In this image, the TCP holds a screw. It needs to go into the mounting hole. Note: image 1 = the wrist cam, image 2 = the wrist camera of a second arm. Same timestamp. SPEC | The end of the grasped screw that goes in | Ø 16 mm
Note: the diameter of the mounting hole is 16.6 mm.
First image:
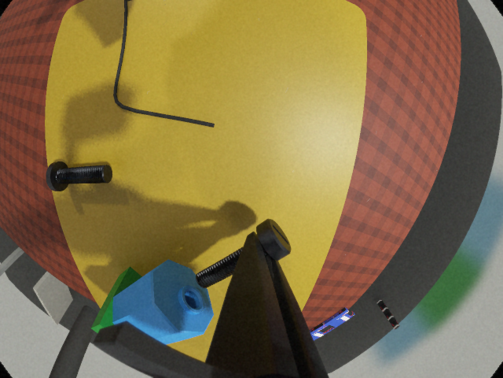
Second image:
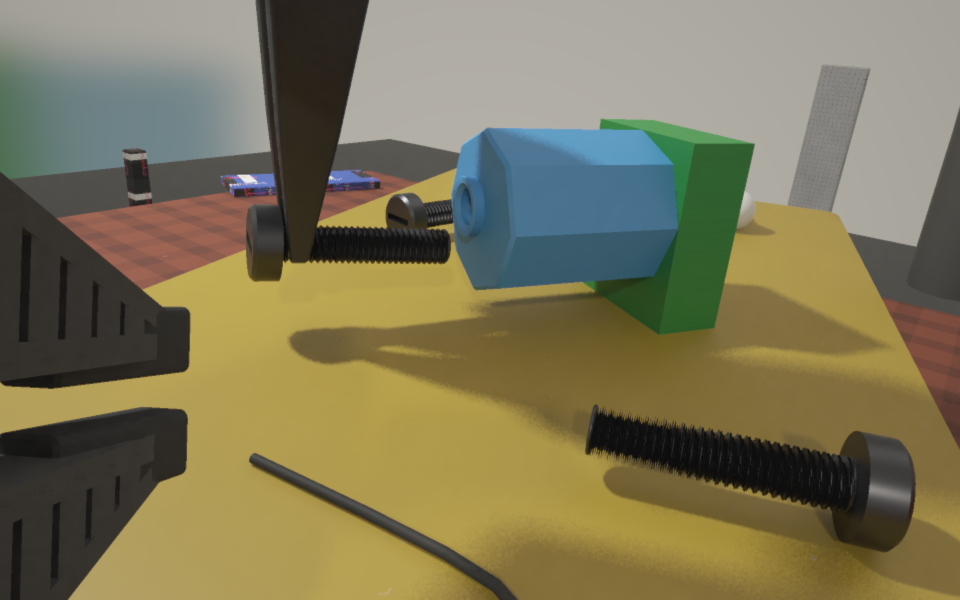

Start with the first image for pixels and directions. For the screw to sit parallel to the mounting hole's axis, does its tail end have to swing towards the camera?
no
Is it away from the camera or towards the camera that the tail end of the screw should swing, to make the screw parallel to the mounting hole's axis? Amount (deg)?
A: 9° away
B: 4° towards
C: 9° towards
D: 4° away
D
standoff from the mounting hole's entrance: 8 mm
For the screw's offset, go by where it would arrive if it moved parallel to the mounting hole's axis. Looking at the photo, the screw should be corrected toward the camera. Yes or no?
Yes
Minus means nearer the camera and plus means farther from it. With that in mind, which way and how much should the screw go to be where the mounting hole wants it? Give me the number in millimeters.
-14 mm
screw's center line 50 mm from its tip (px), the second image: (331, 244)
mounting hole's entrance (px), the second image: (462, 206)
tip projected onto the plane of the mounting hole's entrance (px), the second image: (460, 245)
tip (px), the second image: (444, 246)
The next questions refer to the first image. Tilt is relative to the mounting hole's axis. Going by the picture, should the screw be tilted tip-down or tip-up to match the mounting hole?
tip-down
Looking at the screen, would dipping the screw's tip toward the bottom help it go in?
Yes
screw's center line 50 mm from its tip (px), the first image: (245, 256)
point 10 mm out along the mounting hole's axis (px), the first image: (202, 294)
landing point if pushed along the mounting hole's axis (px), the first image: (196, 283)
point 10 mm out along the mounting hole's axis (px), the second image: (441, 207)
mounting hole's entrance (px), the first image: (193, 298)
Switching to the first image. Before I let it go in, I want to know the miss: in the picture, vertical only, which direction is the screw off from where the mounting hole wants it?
Up
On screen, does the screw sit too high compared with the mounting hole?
Yes
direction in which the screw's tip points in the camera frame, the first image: [-0.79, 0.58, 0.21]
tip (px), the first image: (201, 280)
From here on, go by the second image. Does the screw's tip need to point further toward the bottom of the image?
No
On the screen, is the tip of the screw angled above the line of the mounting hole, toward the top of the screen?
No
